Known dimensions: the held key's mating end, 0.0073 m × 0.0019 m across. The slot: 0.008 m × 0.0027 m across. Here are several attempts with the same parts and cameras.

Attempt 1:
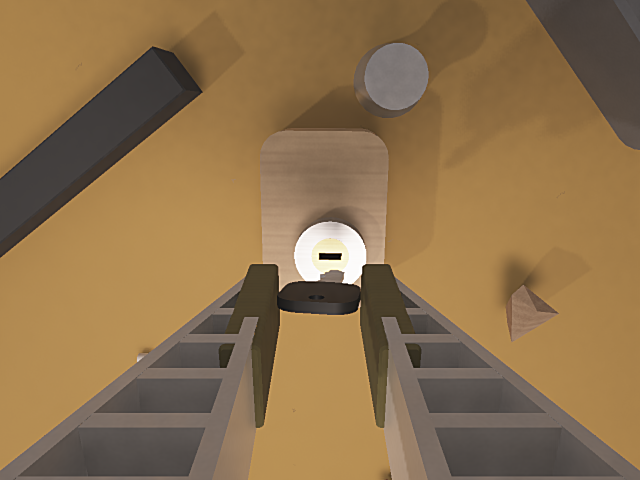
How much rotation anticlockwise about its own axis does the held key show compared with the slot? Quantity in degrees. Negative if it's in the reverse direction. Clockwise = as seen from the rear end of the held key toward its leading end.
0.2
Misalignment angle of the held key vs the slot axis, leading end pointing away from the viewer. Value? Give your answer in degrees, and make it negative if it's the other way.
6.6
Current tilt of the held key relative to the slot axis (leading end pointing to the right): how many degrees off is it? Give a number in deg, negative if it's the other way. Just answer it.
6.4
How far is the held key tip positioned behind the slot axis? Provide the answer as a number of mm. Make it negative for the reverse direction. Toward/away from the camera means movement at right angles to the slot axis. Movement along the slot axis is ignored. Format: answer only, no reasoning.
0
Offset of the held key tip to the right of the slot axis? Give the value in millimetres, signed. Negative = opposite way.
2

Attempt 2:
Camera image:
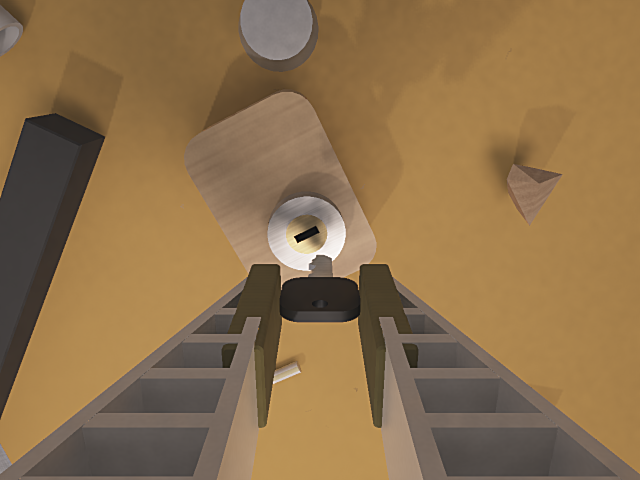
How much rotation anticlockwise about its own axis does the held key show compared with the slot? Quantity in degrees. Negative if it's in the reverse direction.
-26.1
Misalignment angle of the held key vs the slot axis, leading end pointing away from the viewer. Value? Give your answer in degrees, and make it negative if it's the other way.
0.6
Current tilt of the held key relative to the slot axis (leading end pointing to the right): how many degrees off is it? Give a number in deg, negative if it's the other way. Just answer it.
3.3
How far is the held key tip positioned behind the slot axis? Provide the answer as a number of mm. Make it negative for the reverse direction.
6
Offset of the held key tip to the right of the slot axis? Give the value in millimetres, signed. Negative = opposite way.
3

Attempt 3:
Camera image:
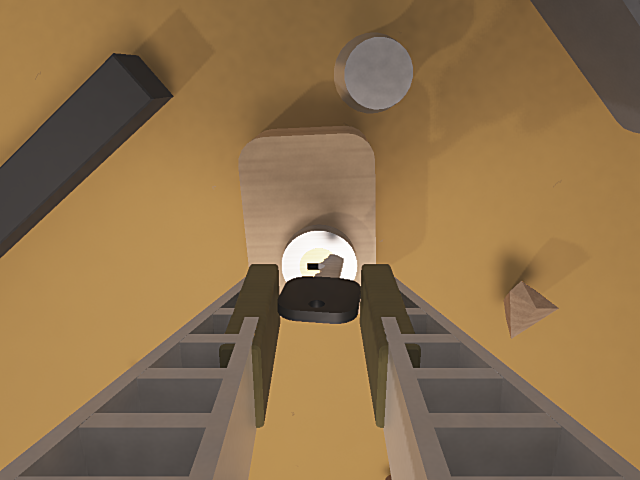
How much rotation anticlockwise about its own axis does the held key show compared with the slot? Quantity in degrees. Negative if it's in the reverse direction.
-2.7
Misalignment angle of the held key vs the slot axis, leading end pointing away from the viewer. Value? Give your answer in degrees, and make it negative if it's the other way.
-0.5
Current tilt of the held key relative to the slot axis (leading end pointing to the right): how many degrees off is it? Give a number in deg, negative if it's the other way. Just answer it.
6.6
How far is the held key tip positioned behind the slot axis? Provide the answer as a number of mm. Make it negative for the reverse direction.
-6
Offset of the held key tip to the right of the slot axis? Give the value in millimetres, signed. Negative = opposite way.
4

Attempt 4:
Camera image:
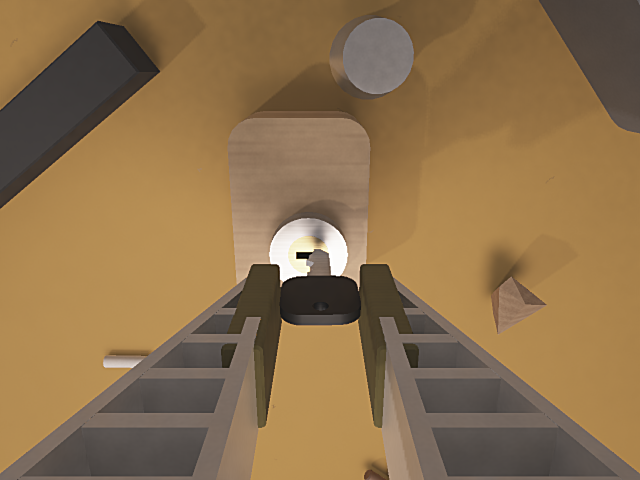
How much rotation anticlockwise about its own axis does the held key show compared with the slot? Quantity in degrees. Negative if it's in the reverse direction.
0.0
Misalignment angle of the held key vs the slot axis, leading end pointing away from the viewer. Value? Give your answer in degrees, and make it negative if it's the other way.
-3.0
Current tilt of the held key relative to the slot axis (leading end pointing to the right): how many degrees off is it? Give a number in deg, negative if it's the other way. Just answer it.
-1.4
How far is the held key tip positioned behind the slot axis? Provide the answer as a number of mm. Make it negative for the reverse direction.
-2
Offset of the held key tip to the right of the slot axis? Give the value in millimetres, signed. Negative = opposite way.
3

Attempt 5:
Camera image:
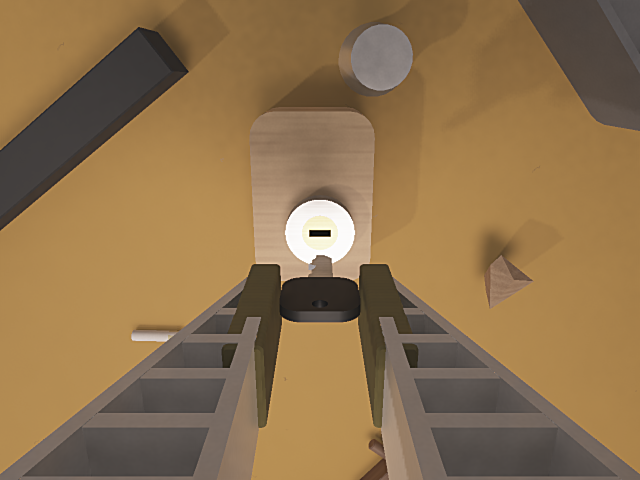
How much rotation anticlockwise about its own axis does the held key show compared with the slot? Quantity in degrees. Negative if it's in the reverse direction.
0.0
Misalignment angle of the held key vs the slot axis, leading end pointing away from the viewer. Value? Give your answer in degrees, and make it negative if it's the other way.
0.0
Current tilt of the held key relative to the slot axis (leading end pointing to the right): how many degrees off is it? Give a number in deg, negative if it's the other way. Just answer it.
0.0
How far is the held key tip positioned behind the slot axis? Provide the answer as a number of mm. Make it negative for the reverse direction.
0
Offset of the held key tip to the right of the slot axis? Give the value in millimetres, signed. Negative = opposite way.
0

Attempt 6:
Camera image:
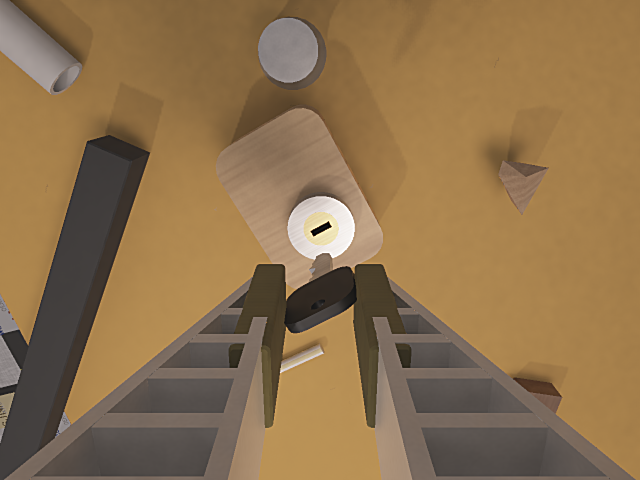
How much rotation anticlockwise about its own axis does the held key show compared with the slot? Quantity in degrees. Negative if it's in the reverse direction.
0.0
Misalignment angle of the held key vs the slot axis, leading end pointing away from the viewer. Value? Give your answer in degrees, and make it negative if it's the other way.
-0.2
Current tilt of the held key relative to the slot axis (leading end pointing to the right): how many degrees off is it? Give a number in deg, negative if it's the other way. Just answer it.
0.1
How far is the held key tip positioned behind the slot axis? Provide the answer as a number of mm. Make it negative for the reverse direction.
0
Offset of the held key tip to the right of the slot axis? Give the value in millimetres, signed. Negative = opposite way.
0

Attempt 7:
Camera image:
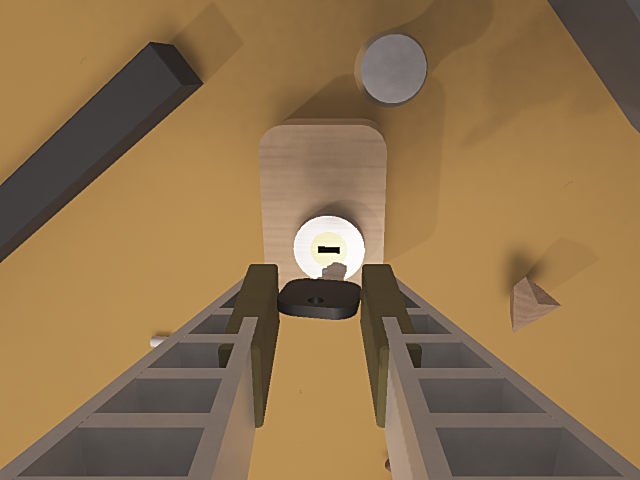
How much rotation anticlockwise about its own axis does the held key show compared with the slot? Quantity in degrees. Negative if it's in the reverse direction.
-0.7
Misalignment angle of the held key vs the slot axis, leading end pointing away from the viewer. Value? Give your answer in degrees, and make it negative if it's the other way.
4.8
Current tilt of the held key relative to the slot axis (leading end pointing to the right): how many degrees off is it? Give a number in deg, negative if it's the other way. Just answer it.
5.5
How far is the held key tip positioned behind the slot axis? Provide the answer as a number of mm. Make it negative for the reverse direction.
-2
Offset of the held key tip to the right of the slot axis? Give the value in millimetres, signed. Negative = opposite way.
4

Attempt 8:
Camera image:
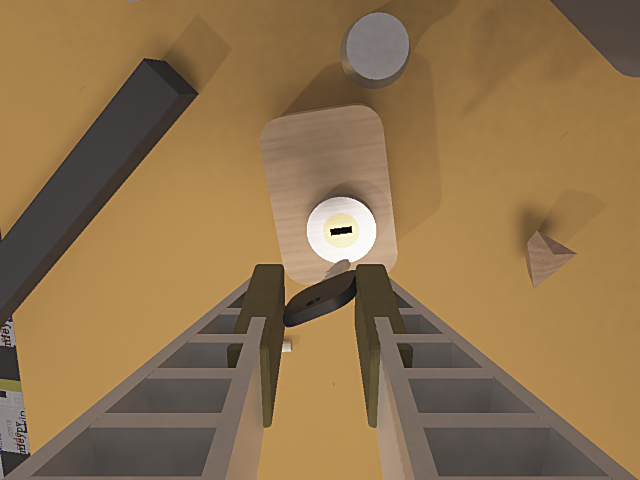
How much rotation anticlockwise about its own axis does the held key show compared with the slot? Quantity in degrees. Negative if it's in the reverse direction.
18.7
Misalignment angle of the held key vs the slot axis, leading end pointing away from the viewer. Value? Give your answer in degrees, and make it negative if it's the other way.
1.8
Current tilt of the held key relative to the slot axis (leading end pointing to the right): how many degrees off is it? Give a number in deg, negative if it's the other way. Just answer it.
8.6
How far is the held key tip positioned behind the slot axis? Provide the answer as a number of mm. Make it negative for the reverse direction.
3
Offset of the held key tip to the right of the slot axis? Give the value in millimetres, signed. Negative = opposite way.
1
